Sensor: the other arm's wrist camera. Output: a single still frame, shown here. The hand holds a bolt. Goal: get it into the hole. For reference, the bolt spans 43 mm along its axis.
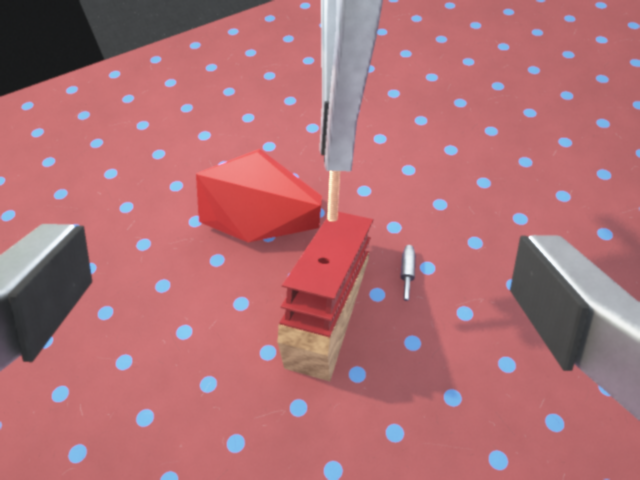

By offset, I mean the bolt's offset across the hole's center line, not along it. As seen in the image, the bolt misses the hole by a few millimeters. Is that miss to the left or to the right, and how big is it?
To the right, 2.4 mm
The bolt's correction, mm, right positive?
-2.4 mm
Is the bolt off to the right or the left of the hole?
It's off to the right.
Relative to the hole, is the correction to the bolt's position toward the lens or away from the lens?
Toward the lens
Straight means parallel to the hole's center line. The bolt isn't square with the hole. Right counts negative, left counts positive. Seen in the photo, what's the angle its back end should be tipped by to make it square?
-2.8°
